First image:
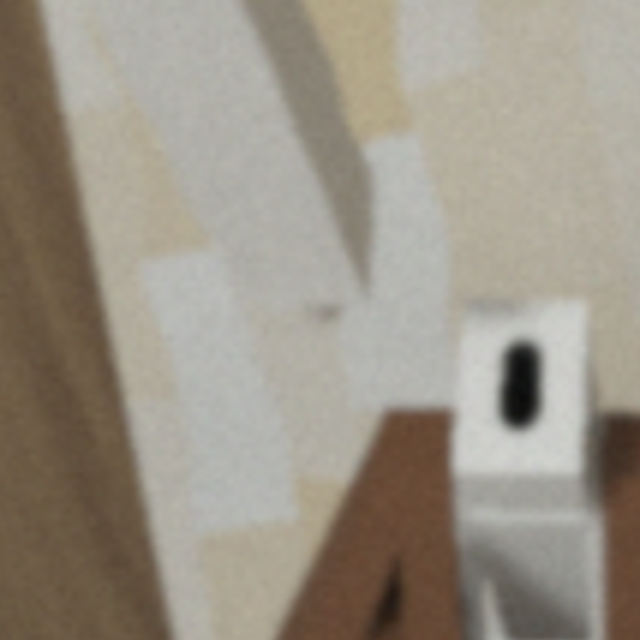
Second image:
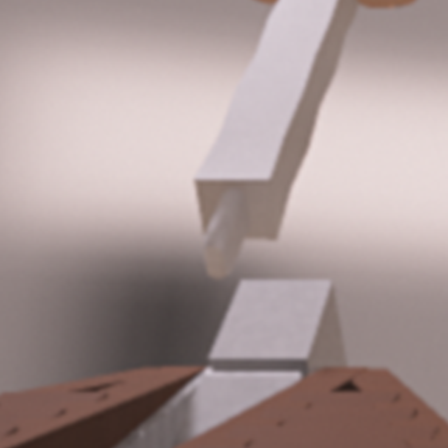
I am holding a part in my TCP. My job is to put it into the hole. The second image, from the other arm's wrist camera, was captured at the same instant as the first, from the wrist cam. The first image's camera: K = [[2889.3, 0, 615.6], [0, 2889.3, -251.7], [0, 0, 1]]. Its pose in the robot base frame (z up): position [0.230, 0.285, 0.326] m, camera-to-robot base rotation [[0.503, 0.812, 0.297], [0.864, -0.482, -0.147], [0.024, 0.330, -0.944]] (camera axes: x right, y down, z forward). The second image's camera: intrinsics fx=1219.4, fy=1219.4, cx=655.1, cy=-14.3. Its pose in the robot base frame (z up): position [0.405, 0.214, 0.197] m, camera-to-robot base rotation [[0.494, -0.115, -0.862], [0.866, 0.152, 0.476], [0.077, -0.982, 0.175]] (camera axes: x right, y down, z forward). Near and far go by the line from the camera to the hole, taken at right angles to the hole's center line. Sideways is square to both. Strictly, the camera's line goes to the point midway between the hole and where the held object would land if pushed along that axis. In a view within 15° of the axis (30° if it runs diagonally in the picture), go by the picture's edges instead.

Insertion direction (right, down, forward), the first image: [0.04, 0.51, 0.86]
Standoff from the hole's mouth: 9.5 mm
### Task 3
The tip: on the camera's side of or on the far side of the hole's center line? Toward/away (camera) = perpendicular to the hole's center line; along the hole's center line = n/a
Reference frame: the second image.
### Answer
Far side
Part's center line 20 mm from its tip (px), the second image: x=270, y=125
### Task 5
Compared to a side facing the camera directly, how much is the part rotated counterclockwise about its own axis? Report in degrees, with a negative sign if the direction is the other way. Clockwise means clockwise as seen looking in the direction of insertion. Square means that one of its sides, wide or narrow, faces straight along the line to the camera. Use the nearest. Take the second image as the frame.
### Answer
-23
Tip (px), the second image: x=214, y=262
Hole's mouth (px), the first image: x=521, y=385
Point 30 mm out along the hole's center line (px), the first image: x=477, y=180
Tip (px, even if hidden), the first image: x=329, y=288
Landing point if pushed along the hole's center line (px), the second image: x=177, y=345
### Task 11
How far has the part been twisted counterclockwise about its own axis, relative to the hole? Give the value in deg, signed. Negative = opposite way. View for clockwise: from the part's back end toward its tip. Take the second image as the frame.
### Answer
+2
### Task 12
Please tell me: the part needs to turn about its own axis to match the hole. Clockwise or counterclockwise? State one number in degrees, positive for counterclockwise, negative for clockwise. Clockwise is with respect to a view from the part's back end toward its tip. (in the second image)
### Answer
-2
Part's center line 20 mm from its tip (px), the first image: x=263, y=139
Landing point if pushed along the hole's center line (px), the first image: x=350, y=347
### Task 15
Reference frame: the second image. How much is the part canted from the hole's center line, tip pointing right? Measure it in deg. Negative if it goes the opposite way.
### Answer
+2
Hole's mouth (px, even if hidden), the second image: x=296, y=326
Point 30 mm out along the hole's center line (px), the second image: x=372, y=105
